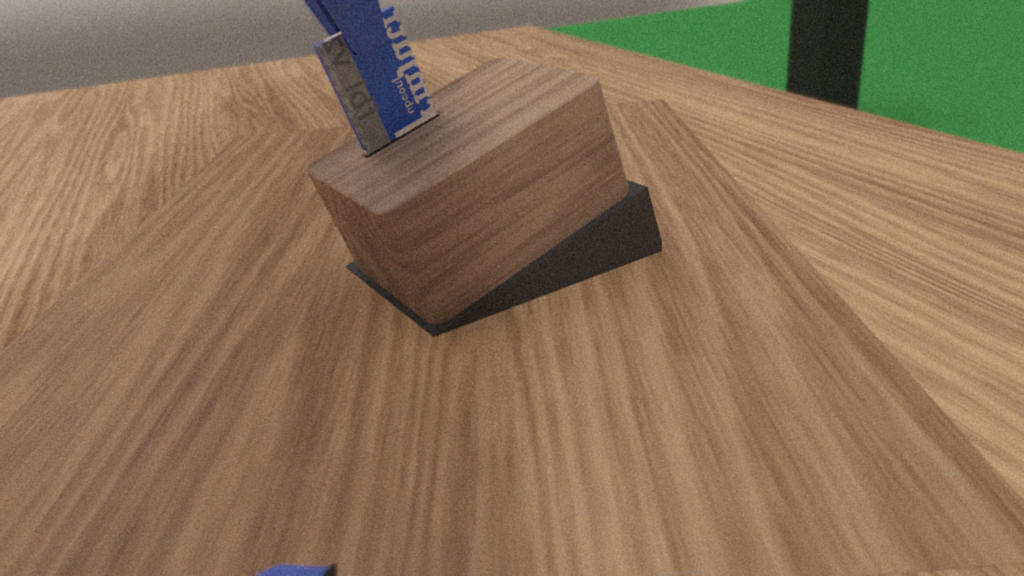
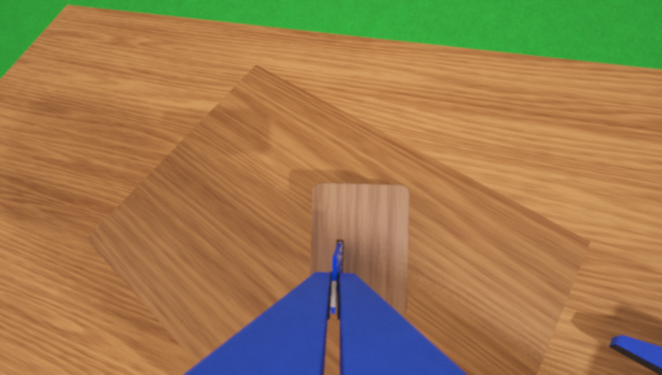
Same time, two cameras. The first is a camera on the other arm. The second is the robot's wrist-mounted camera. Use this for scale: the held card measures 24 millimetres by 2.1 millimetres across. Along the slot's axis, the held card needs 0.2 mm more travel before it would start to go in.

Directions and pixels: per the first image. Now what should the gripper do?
It's lined up and straight, so slide it straight in.
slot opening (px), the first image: [403, 133]
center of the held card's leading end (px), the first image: [401, 134]
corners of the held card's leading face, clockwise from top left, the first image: [364, 154], [434, 113], [438, 114], [367, 155]
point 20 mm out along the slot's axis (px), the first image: [373, 68]
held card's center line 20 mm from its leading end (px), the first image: [372, 68]
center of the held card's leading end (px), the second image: [339, 263]
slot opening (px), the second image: [339, 262]
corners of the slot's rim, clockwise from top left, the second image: [337, 240], [343, 240], [341, 285], [335, 285]
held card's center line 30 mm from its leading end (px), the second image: [334, 283]
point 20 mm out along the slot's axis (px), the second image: [336, 274]
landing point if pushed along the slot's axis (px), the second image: [339, 263]
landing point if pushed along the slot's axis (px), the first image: [402, 134]
